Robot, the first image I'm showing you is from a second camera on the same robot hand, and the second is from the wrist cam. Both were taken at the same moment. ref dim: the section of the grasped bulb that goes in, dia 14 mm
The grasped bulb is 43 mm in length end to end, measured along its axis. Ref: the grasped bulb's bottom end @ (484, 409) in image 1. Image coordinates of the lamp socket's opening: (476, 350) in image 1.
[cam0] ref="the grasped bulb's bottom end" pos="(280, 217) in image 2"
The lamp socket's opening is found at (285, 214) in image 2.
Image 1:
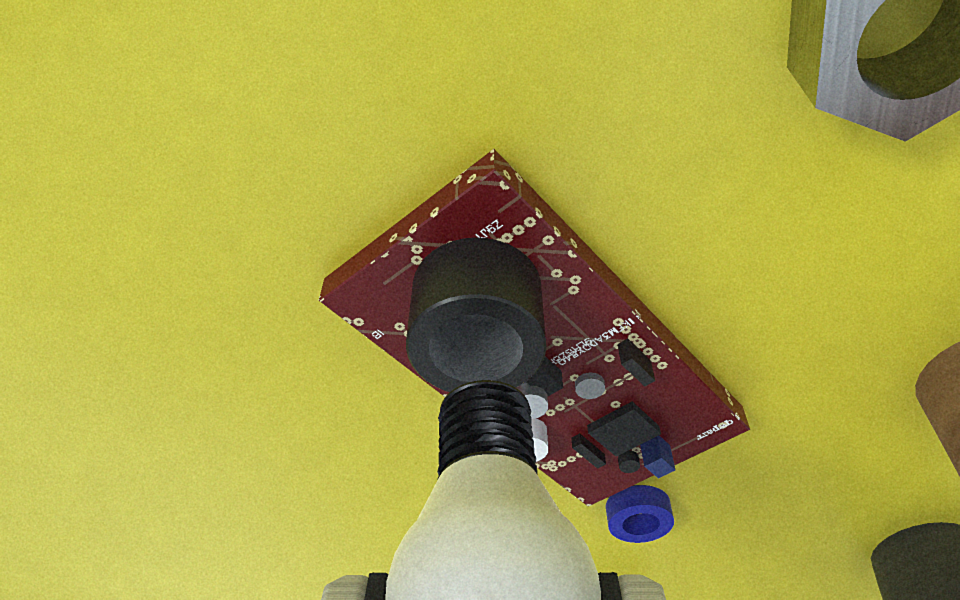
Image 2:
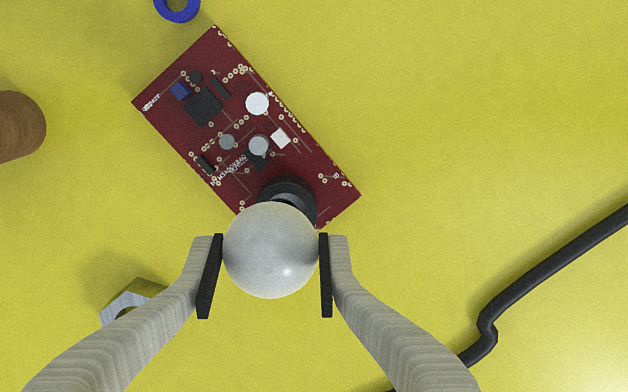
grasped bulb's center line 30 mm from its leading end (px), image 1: (493, 597)
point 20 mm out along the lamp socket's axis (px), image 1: (474, 449)
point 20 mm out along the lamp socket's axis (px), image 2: (283, 231)
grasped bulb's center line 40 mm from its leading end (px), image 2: (266, 263)
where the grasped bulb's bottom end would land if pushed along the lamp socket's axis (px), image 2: (281, 208)
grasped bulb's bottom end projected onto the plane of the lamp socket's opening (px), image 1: (484, 358)
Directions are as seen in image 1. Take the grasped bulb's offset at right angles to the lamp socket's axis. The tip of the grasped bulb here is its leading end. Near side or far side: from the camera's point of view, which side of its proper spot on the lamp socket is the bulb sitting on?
Far side
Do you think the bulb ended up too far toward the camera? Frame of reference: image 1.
No
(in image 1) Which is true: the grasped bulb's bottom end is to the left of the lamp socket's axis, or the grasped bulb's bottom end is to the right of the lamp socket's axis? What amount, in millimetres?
right, 1 mm
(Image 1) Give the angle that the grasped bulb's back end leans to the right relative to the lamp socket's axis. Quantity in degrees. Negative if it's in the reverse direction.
+2
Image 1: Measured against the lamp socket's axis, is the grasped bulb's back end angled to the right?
yes
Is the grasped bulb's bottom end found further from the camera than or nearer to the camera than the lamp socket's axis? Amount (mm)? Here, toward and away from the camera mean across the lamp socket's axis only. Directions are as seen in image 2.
nearer, 2 mm
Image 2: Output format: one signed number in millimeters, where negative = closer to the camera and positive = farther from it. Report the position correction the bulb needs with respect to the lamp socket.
2
